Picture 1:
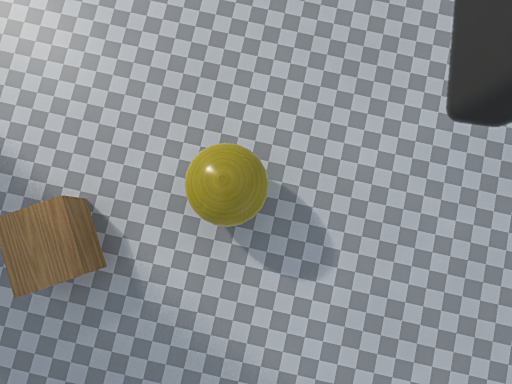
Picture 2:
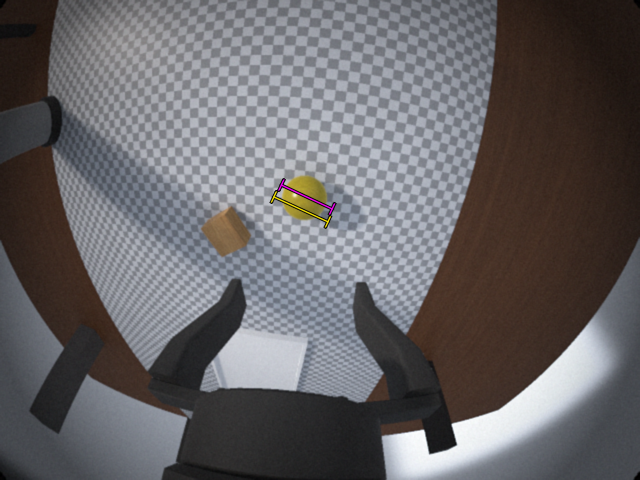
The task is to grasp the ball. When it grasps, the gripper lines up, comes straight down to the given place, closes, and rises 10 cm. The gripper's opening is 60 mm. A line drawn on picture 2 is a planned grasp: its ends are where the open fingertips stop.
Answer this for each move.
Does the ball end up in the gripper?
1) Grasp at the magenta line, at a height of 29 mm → Yes.
